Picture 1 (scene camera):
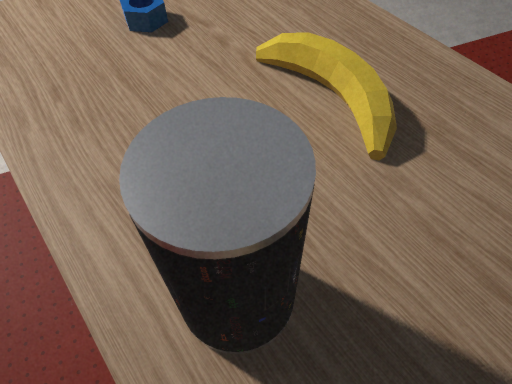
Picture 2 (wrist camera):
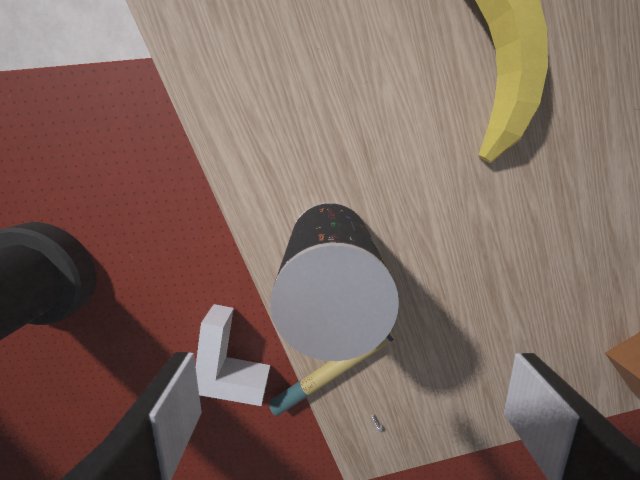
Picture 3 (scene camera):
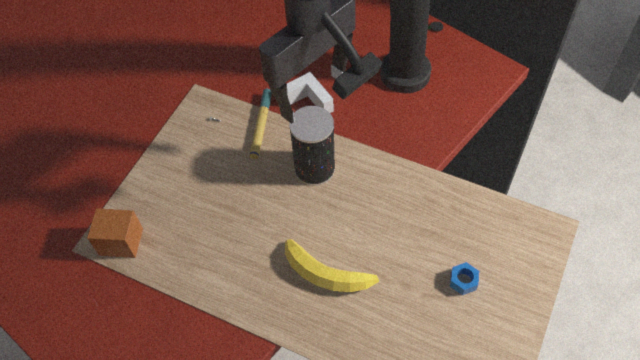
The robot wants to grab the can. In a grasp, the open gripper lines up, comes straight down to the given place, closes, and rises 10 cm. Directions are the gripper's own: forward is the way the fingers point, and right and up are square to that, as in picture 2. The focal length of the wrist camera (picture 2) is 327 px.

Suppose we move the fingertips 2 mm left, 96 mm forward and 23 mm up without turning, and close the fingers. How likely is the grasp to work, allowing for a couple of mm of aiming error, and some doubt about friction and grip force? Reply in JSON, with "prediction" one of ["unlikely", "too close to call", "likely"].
{"prediction": "unlikely"}

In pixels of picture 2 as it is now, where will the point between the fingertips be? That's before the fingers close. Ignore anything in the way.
(335, 229)

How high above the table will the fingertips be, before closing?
96 mm

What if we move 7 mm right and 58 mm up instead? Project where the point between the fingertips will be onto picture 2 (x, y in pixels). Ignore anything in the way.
(387, 189)

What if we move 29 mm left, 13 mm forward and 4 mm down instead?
(263, 366)

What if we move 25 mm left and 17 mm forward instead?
(276, 349)

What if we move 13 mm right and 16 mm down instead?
(392, 425)

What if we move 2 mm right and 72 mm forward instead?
(344, 284)

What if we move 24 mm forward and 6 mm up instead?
(347, 322)
